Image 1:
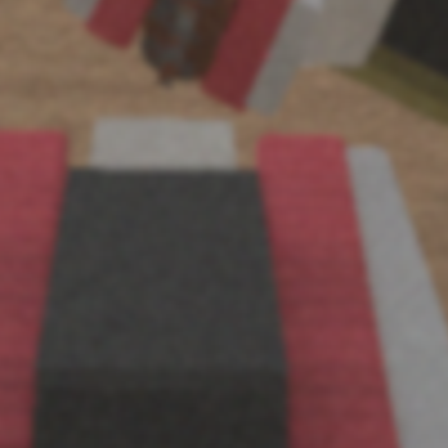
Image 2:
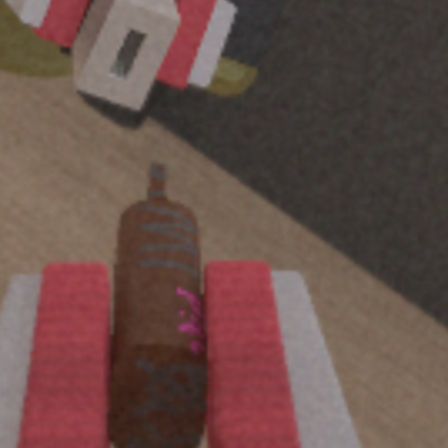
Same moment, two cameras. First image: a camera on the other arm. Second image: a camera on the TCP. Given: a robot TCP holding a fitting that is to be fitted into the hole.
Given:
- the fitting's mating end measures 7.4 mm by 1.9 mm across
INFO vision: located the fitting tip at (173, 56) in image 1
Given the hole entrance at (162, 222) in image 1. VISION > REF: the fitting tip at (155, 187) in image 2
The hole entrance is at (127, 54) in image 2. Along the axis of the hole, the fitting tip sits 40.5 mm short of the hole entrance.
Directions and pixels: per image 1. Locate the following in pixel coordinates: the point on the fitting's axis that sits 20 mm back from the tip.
(190, 11)

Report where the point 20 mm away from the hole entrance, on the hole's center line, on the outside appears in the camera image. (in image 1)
(163, 136)

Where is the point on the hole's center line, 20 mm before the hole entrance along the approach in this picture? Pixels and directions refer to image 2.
(140, 117)

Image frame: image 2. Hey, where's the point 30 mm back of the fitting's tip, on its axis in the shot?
(157, 352)

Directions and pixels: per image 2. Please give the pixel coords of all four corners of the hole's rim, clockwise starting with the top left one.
(129, 29), (146, 35), (125, 79), (109, 74)

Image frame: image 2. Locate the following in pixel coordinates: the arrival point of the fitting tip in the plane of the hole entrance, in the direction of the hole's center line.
(125, 45)

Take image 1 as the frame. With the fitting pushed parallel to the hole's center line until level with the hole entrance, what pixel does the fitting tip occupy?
(174, 205)

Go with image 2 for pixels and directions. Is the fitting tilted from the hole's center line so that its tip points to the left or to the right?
Right

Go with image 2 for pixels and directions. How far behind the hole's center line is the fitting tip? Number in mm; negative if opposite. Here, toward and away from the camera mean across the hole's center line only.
-2

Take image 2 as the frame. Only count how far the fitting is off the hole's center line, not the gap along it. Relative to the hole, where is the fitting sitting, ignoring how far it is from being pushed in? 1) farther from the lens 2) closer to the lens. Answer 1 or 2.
2

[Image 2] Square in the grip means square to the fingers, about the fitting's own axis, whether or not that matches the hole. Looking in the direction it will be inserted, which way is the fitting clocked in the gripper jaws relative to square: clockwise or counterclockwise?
Clockwise

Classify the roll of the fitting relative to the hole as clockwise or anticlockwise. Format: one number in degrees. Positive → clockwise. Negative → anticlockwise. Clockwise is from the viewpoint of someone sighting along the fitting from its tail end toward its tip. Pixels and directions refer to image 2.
-19

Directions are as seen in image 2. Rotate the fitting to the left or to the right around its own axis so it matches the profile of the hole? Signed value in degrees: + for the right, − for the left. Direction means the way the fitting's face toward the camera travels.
19

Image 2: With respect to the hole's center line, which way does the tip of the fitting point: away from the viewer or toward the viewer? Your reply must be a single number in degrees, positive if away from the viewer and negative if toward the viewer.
3

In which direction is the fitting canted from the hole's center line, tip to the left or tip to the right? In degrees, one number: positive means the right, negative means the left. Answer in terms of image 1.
-6
